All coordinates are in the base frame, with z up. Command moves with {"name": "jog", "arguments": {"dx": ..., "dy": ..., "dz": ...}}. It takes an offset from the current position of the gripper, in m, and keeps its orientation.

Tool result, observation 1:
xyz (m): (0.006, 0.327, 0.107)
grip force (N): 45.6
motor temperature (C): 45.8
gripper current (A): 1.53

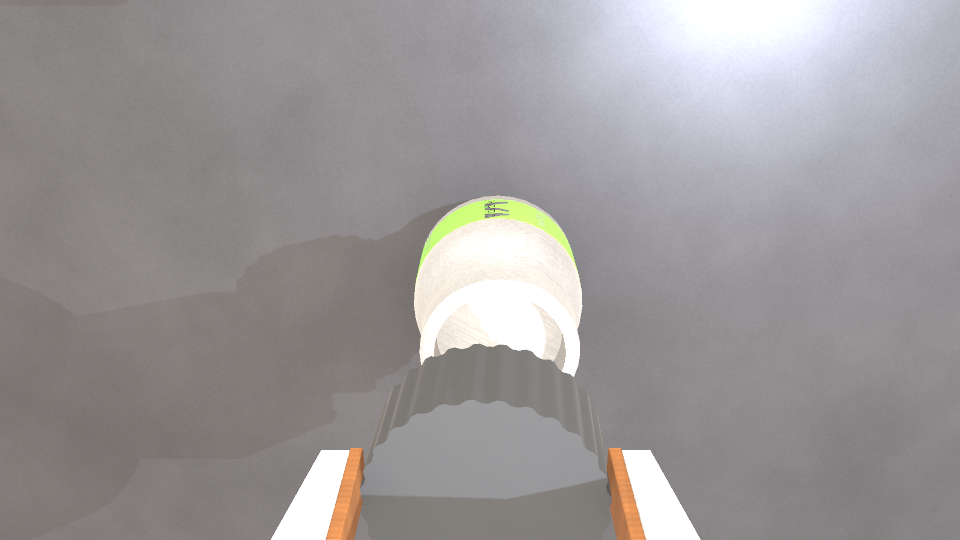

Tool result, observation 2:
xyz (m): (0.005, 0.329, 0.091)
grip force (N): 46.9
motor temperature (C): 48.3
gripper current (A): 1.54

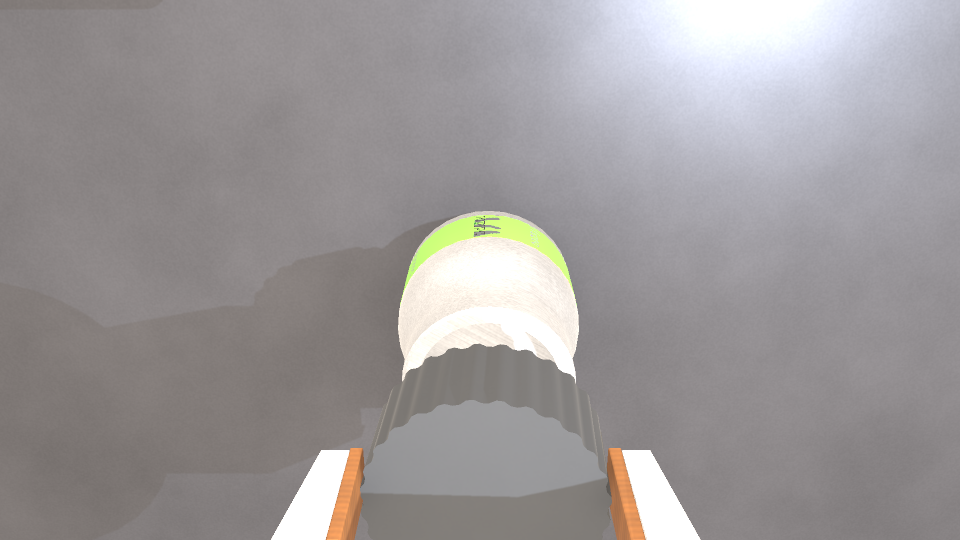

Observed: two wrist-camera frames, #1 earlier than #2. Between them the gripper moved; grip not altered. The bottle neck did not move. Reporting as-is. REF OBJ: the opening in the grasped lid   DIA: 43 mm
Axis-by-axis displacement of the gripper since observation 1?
(-0.001, 0.002, -0.016)

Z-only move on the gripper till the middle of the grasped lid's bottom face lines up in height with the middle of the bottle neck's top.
{"name": "jog", "arguments": {"dx": 0.000, "dy": 0.000, "dz": -0.021}}
